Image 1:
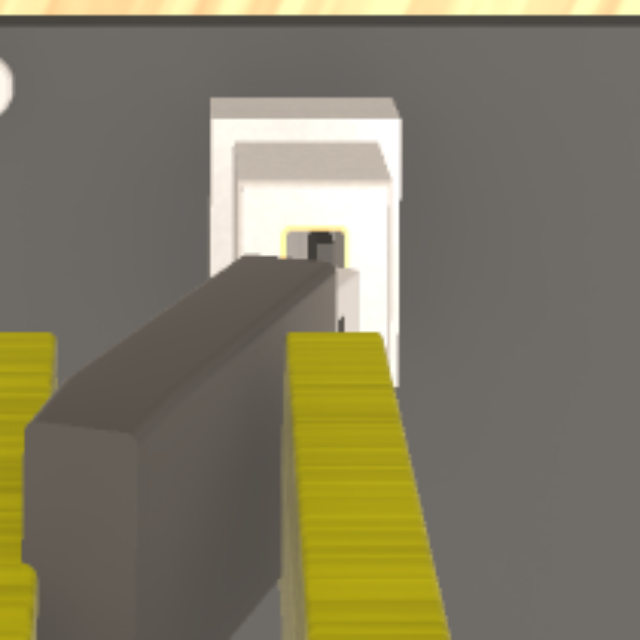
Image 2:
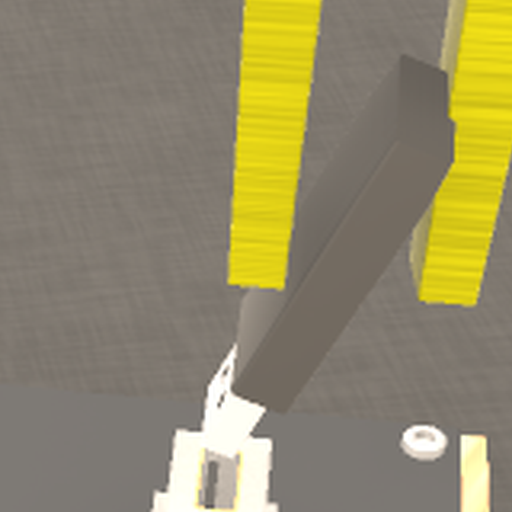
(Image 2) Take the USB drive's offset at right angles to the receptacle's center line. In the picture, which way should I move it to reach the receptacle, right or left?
right
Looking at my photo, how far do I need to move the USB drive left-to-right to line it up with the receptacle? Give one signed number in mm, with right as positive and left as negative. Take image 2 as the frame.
+0.8 mm
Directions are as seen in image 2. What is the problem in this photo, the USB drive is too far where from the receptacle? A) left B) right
A
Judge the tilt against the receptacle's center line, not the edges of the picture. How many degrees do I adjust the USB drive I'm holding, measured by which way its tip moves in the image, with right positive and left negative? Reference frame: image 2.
20°
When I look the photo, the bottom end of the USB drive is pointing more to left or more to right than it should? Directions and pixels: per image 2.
left
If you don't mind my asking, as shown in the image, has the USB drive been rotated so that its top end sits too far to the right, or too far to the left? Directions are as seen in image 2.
Its top end sits 20° too far to the right.
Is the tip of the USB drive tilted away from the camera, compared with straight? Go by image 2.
Yes
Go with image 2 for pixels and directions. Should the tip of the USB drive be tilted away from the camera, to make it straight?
No
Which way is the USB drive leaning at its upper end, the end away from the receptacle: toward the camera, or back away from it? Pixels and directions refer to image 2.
Toward the camera
